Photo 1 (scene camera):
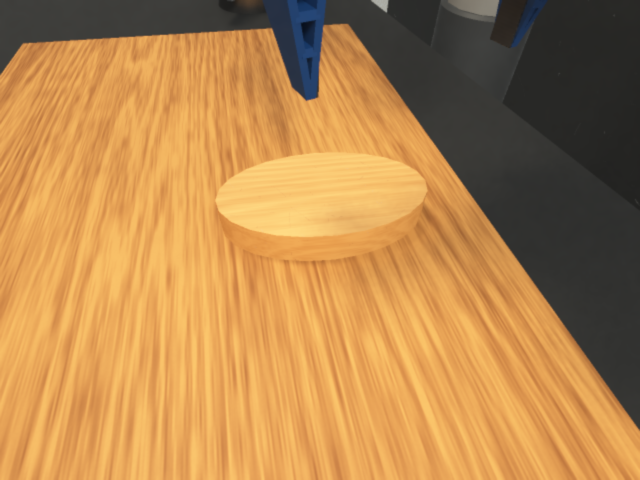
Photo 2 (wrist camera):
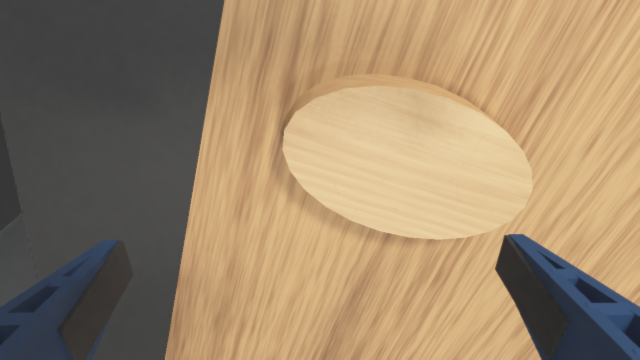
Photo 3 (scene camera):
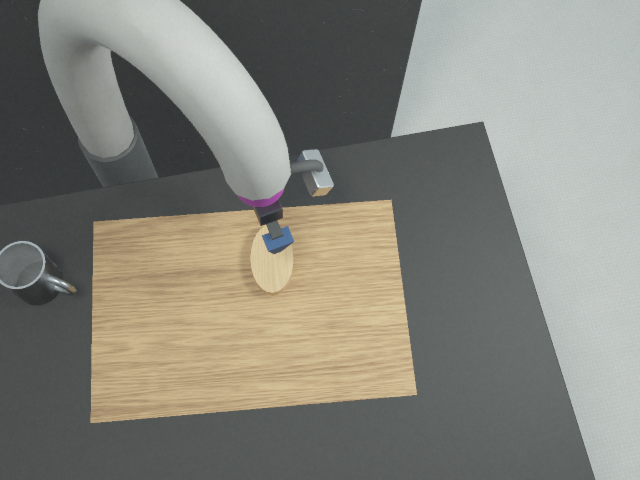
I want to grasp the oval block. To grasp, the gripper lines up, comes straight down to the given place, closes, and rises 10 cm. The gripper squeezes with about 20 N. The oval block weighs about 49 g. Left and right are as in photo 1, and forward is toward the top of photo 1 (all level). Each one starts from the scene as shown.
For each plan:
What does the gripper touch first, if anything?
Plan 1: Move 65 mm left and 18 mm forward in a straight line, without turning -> Nothing
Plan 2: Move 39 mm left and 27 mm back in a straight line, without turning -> Nothing
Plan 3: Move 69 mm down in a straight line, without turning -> The oval block
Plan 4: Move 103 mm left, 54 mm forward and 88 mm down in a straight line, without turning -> The table
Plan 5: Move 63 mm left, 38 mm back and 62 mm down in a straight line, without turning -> The oval block
